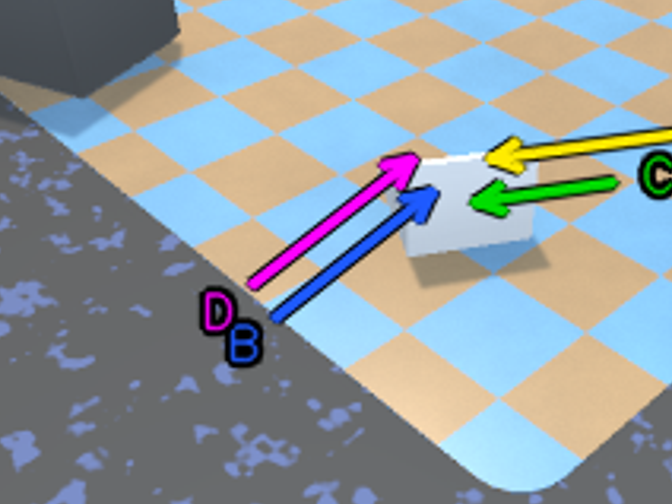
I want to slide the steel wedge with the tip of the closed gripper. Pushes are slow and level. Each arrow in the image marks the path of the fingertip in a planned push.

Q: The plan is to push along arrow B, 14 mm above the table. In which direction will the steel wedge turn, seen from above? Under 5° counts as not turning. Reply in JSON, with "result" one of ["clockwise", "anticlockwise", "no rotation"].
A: {"result": "no rotation"}
